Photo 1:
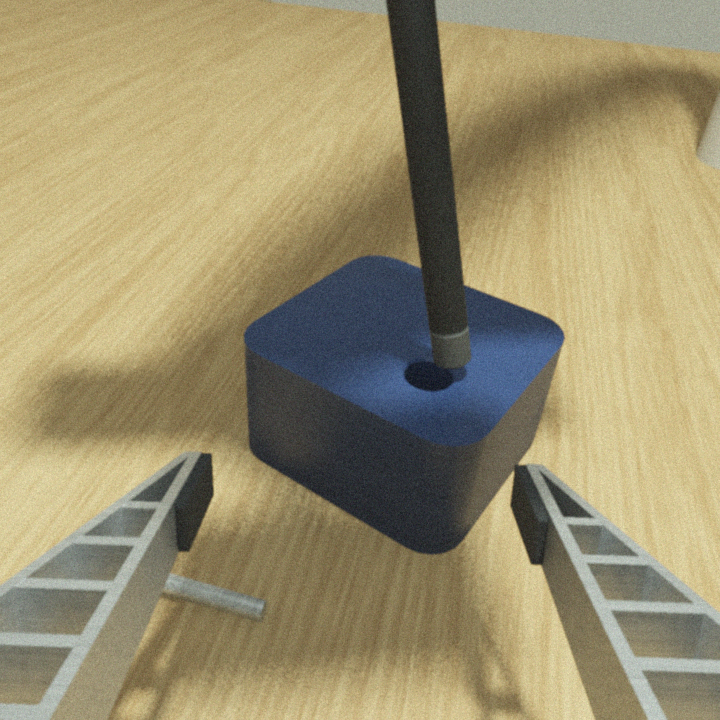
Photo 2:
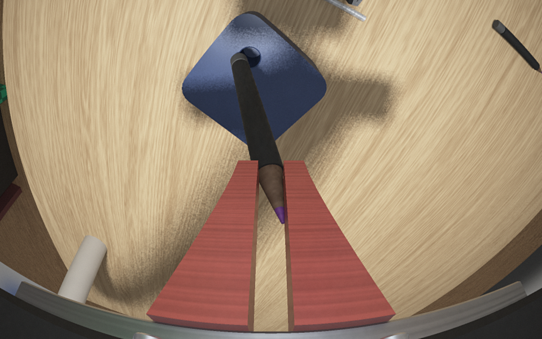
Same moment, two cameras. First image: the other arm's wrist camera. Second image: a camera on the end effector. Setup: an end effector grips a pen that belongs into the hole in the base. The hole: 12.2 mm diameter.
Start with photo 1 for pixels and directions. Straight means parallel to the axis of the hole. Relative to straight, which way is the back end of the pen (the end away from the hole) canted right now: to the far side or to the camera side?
Far side
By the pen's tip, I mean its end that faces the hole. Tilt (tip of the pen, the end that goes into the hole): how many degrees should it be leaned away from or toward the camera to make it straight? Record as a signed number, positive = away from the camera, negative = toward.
6°
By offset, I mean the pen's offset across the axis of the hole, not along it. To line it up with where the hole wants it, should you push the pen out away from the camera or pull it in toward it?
Pull in
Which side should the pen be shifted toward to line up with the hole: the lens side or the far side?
the lens side
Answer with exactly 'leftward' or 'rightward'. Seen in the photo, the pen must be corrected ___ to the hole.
leftward
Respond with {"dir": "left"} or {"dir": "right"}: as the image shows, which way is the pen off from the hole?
{"dir": "right"}
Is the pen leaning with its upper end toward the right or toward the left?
Its upper end is leaning toward the left.
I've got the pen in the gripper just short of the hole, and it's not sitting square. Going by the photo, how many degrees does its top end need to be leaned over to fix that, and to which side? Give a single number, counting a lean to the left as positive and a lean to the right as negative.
-15°
